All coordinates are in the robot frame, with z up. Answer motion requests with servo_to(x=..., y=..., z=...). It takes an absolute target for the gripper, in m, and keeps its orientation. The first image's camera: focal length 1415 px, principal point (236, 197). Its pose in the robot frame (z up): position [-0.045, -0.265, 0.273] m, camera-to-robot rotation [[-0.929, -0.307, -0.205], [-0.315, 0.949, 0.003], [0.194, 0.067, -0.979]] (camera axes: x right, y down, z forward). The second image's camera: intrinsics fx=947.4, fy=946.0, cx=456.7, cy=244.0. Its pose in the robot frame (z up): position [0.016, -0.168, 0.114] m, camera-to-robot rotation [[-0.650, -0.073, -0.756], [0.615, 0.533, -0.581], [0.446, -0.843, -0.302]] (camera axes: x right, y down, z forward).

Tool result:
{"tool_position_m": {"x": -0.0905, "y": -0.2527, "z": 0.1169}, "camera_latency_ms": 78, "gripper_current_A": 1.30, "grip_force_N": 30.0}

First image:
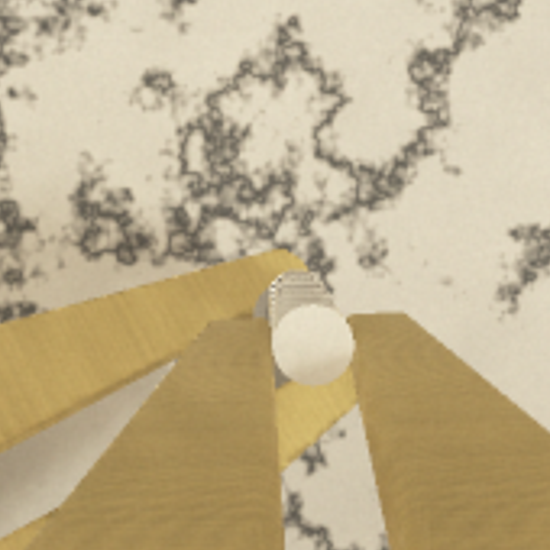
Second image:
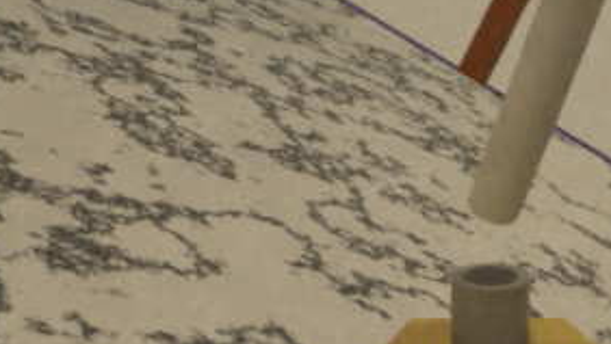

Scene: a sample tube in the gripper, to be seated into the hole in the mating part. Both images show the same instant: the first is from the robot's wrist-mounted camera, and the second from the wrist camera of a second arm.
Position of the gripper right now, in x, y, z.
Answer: {"x": -0.0905, "y": -0.2527, "z": 0.1169}

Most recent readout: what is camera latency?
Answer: 78 ms

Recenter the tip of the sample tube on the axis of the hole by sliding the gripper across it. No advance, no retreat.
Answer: servo_to(x=-0.0905, y=-0.2527, z=0.1169)
